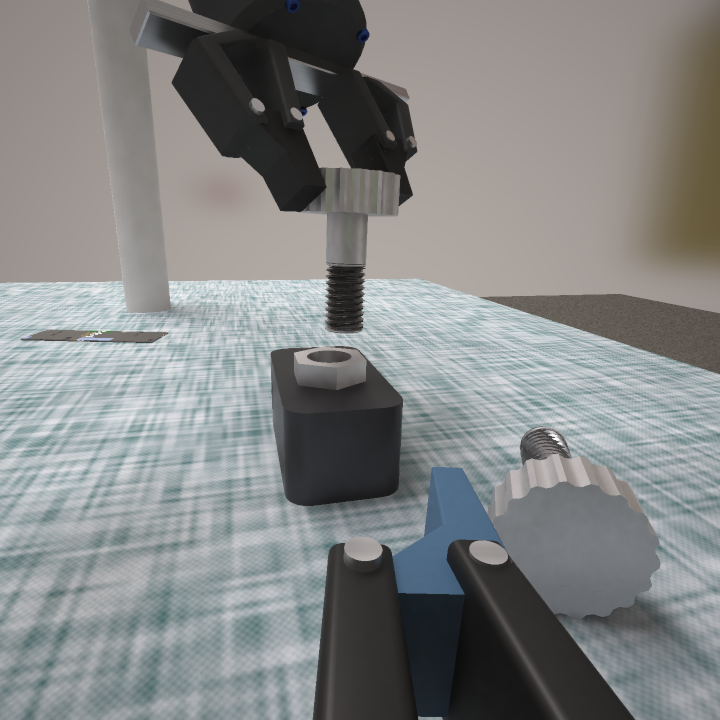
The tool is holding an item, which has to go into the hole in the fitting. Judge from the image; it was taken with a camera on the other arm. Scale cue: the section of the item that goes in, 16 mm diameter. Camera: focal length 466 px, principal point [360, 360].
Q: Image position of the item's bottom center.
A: [344, 329]
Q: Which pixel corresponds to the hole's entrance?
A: [329, 356]
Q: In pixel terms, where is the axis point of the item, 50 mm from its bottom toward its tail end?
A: [347, 198]
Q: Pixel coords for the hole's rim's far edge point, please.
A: [329, 350]
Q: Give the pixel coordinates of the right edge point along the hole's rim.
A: [351, 356]
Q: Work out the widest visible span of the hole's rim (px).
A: 44 px
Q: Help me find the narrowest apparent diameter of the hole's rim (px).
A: 12 px
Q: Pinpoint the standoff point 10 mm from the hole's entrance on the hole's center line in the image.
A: [329, 331]
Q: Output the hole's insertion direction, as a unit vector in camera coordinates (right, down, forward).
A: [-0.02, 0.96, 0.29]
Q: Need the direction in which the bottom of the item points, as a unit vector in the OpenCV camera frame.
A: [-0.04, 0.96, 0.27]
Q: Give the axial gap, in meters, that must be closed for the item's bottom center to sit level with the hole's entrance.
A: 0.0095 m
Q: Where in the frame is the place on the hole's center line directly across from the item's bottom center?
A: [329, 332]
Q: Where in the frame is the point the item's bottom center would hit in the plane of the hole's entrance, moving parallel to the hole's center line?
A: [343, 352]
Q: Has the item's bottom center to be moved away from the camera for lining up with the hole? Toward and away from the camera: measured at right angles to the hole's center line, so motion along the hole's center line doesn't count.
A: no
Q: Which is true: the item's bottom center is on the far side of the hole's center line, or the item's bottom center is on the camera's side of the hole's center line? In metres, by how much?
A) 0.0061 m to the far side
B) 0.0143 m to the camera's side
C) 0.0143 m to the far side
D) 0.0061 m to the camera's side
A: A
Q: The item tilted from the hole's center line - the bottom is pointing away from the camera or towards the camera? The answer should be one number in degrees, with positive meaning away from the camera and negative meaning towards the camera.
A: -1
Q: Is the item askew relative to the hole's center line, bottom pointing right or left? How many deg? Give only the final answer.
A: left, 1°
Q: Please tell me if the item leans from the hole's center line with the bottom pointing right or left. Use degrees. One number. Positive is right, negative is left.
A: -1
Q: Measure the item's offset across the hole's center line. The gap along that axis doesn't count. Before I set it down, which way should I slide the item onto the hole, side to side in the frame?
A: Left
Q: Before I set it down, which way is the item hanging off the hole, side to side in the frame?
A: Right
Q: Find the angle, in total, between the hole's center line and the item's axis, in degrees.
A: 1°
